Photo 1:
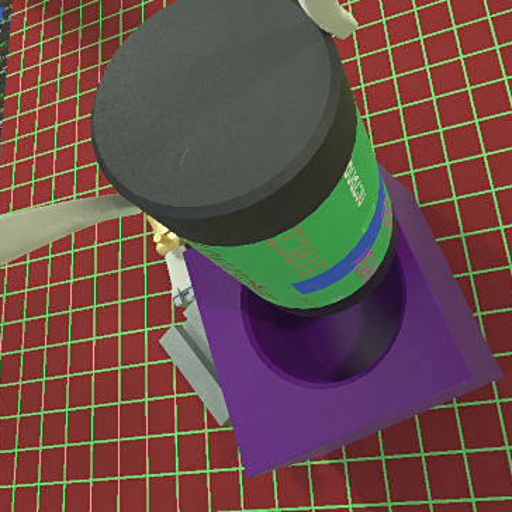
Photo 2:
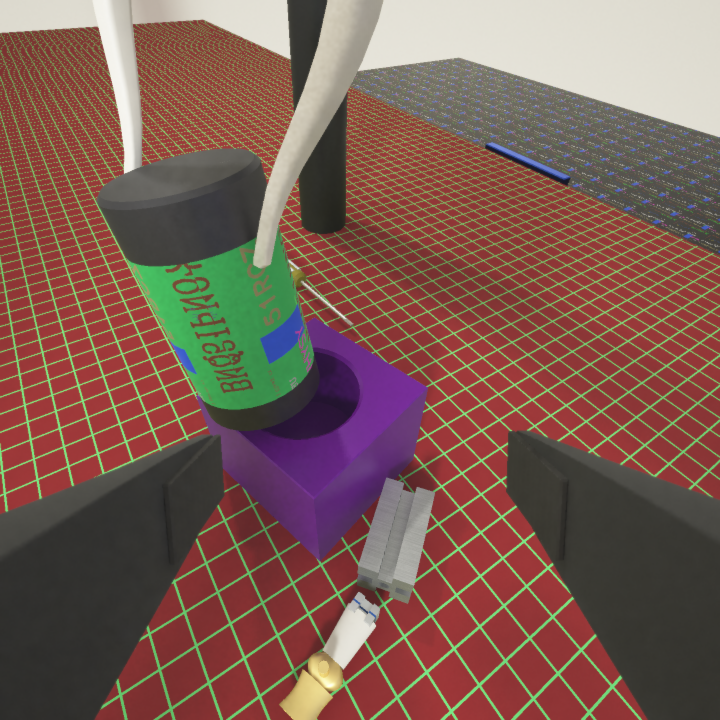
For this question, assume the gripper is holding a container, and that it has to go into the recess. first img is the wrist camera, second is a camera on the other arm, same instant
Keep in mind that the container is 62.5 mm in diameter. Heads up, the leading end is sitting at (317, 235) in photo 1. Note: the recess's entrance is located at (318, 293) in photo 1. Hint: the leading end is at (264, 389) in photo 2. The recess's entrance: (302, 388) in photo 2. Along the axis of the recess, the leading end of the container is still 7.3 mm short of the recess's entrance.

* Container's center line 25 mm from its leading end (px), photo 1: (301, 214)
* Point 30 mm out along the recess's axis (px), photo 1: (286, 284)
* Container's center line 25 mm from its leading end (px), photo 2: (250, 354)
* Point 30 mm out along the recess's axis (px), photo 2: (299, 351)
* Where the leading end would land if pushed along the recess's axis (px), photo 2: (266, 398)
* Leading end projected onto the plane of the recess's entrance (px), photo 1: (324, 239)

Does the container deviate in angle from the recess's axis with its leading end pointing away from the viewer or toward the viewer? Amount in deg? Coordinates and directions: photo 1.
Away, 7 degrees

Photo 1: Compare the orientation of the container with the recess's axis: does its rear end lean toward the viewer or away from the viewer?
Toward

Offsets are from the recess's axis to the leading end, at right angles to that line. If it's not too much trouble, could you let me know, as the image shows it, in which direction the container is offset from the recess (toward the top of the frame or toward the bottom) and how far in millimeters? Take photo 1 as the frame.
Toward the top of the frame, 20 mm

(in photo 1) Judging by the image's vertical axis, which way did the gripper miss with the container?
Up

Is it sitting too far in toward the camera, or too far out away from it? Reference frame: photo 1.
Too far out away from it

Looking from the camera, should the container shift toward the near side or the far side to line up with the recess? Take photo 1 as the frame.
Near side

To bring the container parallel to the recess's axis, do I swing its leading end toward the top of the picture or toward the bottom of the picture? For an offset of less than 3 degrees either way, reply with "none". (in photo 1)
Up

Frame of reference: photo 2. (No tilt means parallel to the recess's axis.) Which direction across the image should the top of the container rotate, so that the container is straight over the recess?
Right

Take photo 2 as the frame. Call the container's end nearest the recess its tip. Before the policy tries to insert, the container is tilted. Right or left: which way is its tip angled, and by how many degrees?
Right, 8 degrees
